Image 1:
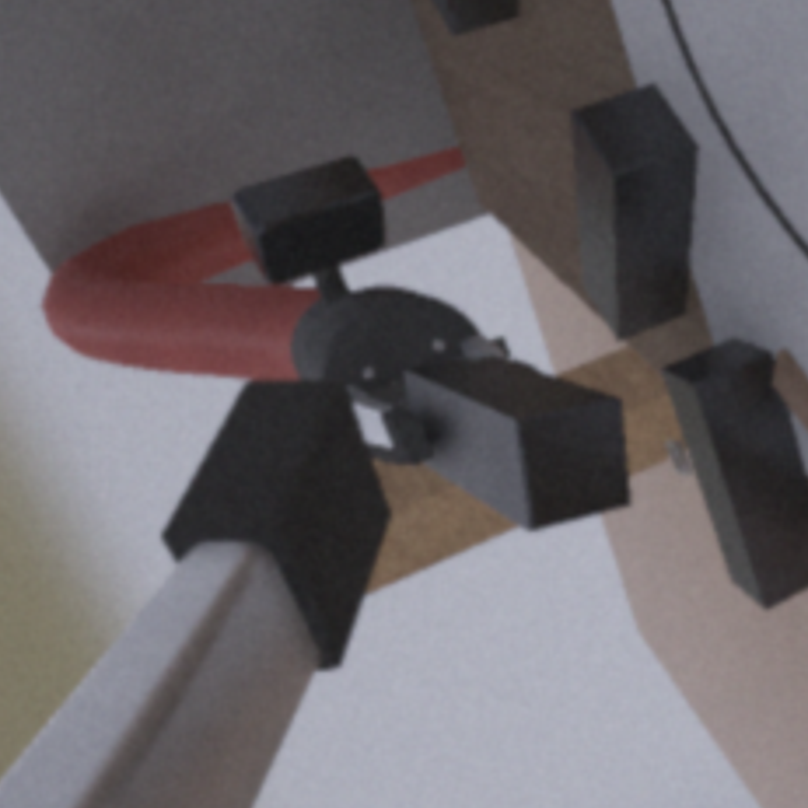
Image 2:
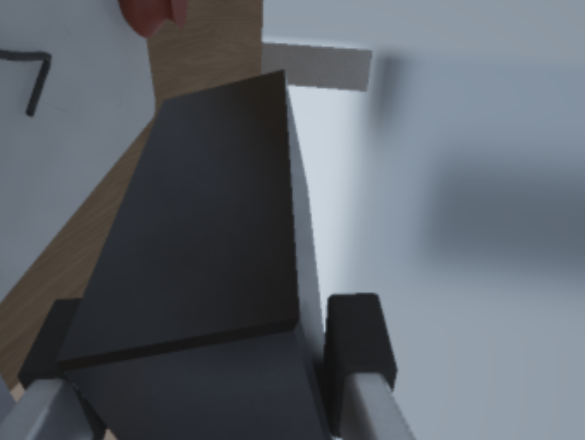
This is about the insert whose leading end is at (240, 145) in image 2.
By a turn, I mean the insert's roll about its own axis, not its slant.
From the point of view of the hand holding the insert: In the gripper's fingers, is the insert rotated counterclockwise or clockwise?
Counterclockwise
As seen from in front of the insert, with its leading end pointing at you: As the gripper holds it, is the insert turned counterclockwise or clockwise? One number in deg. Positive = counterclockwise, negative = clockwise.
-12
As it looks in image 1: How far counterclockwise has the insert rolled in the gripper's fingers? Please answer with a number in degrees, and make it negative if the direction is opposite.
-12
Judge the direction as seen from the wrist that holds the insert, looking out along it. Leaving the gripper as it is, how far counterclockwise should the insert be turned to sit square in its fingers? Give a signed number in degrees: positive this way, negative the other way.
-12
